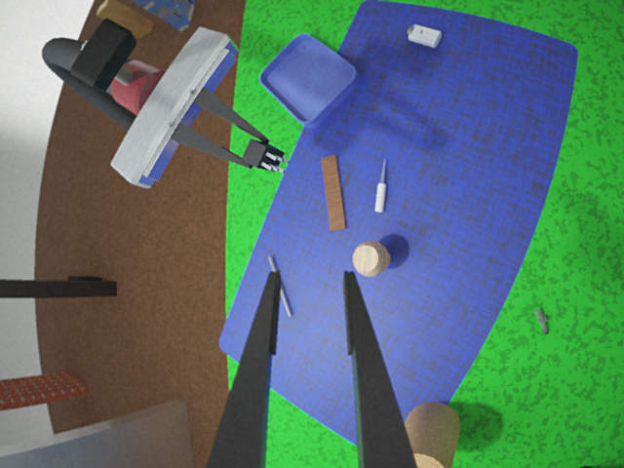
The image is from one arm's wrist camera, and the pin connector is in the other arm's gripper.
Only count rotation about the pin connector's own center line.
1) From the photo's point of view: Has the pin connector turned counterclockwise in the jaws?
Yes
